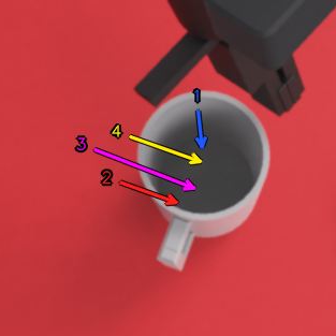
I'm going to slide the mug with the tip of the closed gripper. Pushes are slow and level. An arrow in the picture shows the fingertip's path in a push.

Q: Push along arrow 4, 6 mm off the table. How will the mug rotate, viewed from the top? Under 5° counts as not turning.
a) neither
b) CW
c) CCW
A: b
